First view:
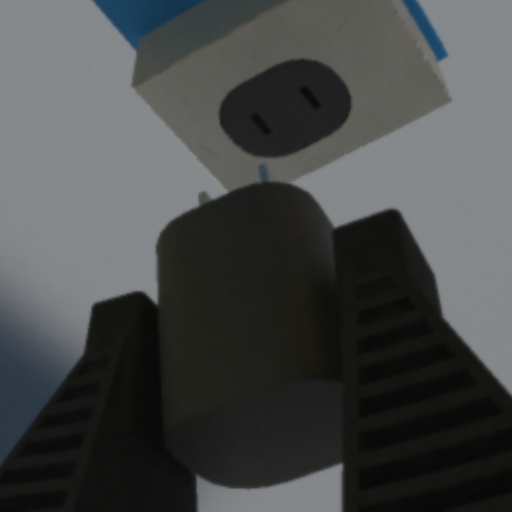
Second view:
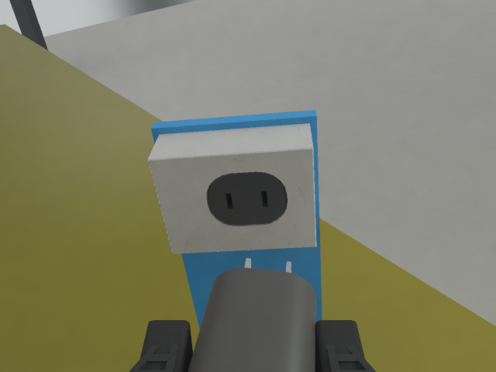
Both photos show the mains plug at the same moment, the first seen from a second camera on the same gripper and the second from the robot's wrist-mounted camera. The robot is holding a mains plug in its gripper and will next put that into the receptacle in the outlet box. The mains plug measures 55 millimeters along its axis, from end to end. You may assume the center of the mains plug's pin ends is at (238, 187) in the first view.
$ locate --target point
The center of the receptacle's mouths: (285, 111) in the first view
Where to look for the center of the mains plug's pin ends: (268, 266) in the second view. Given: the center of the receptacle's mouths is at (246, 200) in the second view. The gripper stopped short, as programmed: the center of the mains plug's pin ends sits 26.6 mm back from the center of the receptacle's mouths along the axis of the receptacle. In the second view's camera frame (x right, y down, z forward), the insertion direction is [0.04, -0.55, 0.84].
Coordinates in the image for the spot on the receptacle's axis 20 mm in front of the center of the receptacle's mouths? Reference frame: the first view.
(291, 173)
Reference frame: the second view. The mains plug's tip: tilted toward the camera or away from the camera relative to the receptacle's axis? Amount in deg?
0 deg
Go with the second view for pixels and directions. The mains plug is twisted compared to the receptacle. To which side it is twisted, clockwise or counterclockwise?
Clockwise
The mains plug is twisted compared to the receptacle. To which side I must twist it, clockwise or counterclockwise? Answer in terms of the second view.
Counterclockwise
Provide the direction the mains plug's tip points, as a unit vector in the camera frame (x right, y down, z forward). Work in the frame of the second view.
[0.13, -0.54, 0.83]
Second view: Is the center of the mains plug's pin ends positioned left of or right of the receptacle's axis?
Right
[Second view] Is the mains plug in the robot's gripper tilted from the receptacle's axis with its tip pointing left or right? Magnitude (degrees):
5 deg right
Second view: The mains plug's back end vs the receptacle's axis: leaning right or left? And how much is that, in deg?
5 deg left
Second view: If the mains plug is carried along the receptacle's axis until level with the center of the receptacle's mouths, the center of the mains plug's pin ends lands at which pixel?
(269, 216)
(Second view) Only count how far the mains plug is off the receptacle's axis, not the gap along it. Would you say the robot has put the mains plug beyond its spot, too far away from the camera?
Yes
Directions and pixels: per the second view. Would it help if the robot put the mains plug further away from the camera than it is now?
No
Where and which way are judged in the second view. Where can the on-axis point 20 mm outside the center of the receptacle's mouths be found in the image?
(243, 235)
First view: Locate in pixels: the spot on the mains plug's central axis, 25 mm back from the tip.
(254, 286)
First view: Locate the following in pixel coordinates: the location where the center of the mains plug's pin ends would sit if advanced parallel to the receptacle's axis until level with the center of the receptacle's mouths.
(236, 102)
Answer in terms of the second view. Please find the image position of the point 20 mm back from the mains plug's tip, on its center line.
(261, 314)
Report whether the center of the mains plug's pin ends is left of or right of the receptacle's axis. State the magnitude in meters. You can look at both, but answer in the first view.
0.0104 m left
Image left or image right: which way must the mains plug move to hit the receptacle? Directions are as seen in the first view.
Image right
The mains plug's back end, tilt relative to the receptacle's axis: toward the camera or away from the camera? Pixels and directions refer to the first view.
Toward
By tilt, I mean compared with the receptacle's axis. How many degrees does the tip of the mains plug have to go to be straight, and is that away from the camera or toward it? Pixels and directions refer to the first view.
2°, toward the camera
